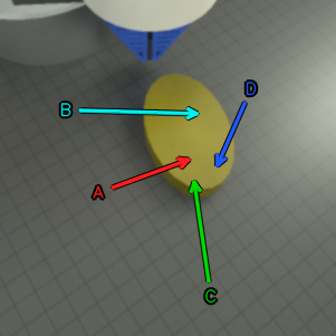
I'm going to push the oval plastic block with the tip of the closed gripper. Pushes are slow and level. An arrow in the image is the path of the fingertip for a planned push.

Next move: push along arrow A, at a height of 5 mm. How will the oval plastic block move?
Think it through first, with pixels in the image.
The push goes from [112, 187] to [188, 159].
In the image, it goes mostly right.
The center of mass is at [186, 132].
The push's line passes below the center of mass.
Pushing right, below the center of mass, turns it counterclockwise.
Answer: It slides, and turns counterclockwise by about 30° (seen from above).
